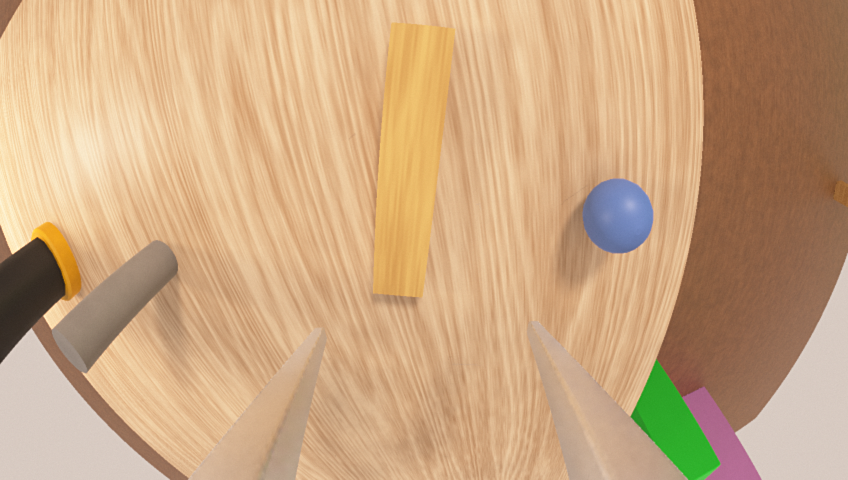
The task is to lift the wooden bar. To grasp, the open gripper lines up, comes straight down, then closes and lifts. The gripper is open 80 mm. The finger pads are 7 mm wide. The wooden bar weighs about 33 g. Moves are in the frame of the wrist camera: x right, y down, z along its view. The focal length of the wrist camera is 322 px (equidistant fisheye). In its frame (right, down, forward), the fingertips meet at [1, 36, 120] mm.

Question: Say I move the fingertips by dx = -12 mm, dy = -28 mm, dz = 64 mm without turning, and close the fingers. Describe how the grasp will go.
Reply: It's held firmly, and lifts cleanly.
